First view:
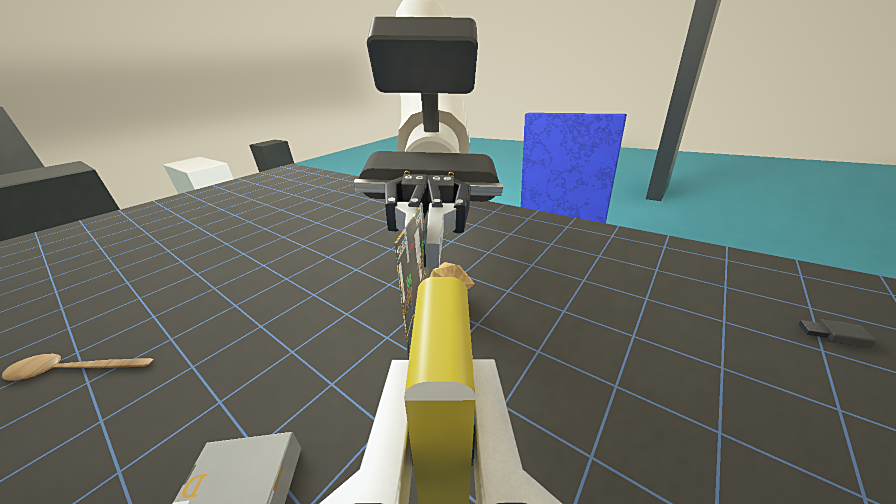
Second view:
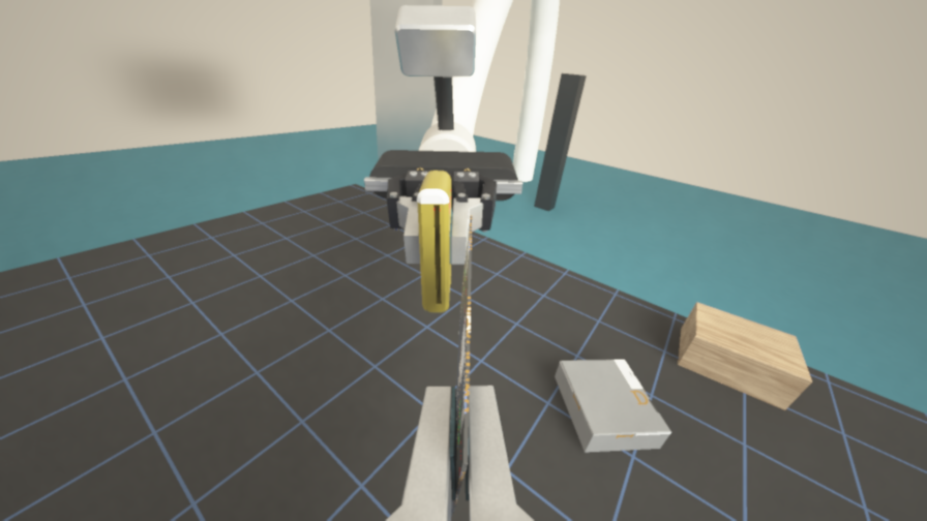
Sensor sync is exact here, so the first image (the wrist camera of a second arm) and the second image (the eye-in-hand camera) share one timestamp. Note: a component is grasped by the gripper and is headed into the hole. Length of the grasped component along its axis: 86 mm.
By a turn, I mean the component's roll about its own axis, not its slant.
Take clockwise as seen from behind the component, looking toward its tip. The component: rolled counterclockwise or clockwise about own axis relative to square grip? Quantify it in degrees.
Clockwise, 5°
